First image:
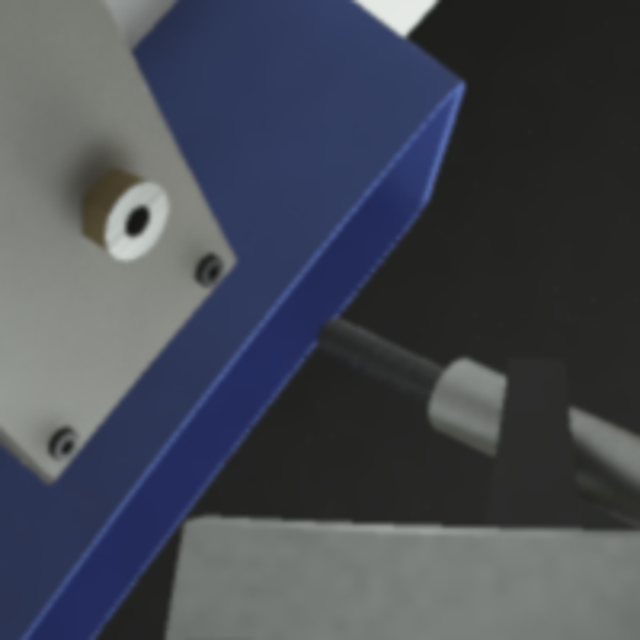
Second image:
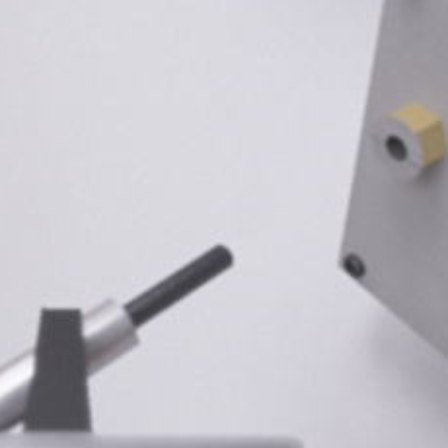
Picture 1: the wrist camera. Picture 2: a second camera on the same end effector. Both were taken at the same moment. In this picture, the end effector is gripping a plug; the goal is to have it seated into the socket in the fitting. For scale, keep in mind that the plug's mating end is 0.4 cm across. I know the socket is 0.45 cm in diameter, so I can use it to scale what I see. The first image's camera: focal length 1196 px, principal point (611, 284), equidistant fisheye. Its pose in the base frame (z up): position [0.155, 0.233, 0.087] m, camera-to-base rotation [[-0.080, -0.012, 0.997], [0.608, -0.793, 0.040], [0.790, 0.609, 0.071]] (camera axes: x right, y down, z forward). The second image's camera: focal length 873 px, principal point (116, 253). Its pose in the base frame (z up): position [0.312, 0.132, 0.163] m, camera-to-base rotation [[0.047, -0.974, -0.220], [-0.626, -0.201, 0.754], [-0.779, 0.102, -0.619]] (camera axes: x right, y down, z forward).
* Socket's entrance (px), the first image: (137, 221)
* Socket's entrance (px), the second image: (396, 148)
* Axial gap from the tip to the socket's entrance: 33.0 mm
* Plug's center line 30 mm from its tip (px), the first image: (550, 440)
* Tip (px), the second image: (228, 252)
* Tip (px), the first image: (326, 332)

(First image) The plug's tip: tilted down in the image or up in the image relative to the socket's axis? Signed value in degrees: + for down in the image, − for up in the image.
3
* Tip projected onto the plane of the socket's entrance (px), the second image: (397, 158)
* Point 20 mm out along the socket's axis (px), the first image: (249, 288)
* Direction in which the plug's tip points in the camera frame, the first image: [-0.84, -0.33, 0.42]

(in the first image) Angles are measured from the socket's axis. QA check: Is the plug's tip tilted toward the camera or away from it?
The tip is tilted 7° away from the camera.

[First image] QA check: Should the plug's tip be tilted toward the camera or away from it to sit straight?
The tip should be tilted 7° toward the camera.

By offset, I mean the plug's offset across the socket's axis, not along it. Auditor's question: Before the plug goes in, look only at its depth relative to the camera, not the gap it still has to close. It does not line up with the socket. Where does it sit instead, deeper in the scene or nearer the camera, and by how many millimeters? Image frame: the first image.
Nearer the camera, 1.7 mm

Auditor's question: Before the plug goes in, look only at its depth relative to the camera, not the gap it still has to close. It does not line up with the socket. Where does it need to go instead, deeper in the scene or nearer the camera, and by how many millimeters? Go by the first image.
Deeper in the scene, 1.7 mm
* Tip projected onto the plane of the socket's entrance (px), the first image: (129, 216)
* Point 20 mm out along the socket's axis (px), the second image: (297, 203)
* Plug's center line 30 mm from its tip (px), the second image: (50, 369)

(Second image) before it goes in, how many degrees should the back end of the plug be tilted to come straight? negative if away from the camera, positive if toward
+6°

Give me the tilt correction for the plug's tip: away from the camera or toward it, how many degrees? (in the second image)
Away from the camera, 6°
